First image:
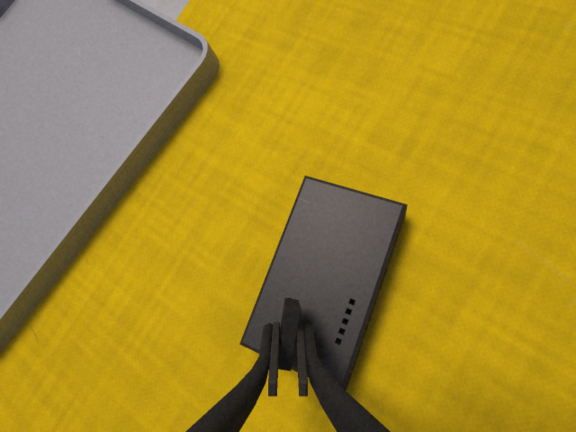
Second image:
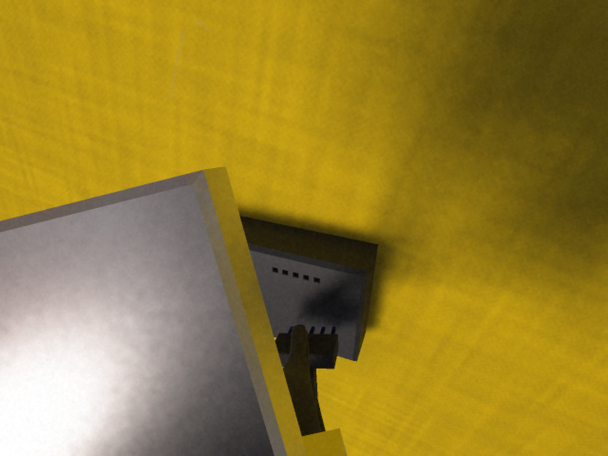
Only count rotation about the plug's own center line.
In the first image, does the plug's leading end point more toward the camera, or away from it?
away

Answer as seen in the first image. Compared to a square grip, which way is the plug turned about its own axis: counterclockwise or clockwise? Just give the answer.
clockwise

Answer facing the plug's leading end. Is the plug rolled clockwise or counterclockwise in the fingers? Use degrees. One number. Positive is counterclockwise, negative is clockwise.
+10

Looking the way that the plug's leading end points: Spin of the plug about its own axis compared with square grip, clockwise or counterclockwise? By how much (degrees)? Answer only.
clockwise, 10°
